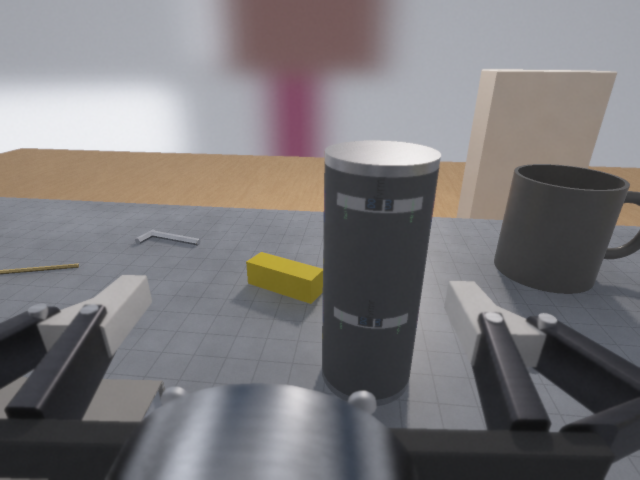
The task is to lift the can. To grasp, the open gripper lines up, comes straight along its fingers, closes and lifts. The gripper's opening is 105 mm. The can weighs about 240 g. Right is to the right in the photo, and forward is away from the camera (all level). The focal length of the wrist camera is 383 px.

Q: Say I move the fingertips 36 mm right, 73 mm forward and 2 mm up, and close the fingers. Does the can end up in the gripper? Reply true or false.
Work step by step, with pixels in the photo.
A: Open fingertips: (273, 212) and (473, 215)
Their height above the table: 99 mm
Way in: clear.
The fingers overlap it by 36 mm from their tips.
Width at the pads: 52 mm
Once gripped, the pads press on it head-on.
Weight: about 240 g
Center of mass: (372, 276)
The pads can hold that.
Answer: true

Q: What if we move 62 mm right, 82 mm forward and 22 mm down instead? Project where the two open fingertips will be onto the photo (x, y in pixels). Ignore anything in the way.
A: (322, 246) and (507, 249)

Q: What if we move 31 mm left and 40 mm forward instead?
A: (116, 241) and (349, 245)

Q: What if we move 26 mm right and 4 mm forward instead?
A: (224, 284) and (514, 289)

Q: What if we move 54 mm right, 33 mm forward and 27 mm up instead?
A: (305, 190) and (566, 194)

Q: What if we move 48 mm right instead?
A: (284, 290) and (582, 296)

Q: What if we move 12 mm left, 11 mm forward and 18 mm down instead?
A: (138, 312) and (400, 317)

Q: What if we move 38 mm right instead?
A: (255, 290) and (553, 295)

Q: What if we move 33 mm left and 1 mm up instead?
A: (57, 287) and (353, 292)
